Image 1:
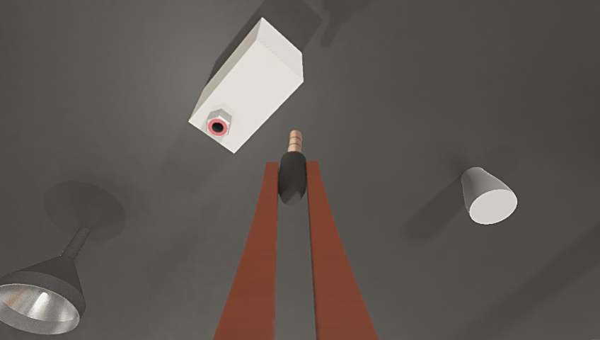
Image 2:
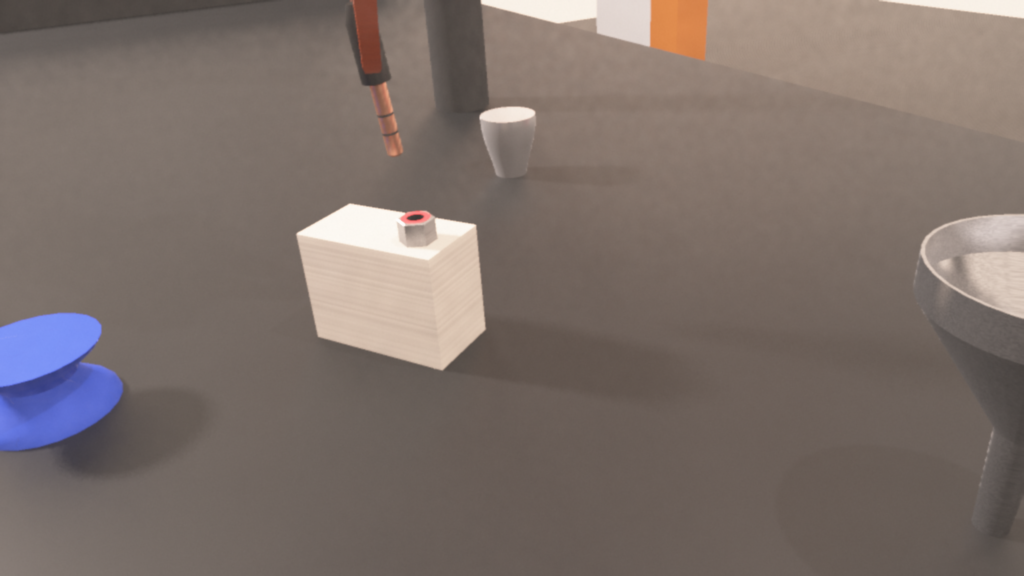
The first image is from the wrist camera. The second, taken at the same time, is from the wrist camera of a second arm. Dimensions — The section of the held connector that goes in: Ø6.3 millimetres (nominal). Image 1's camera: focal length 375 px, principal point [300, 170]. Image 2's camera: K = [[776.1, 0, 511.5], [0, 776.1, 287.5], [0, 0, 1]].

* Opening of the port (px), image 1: [217, 127]
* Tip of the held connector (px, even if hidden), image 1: [295, 135]
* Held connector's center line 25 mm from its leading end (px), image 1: [293, 157]
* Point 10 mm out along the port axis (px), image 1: [214, 136]
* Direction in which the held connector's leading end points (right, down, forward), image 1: [0.02, -0.48, 0.87]
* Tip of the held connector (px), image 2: [396, 154]
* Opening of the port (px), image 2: [415, 217]
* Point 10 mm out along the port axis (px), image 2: [411, 191]
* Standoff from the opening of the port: 10.5 mm
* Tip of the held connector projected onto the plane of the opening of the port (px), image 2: [399, 179]
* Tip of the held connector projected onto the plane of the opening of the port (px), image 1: [295, 125]
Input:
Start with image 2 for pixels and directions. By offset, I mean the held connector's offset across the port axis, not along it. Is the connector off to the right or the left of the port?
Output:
It's off to the left.
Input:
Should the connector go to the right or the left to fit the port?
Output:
It should go to the right.
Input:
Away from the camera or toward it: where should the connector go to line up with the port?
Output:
Toward it
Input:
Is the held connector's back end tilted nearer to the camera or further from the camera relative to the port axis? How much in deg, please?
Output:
2.6 degrees nearer
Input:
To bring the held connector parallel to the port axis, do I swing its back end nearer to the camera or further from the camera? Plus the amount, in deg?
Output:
2.6 degrees further
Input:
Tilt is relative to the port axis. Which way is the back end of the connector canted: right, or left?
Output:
It's canted left.
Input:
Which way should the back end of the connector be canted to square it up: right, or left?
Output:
It should be canted right.
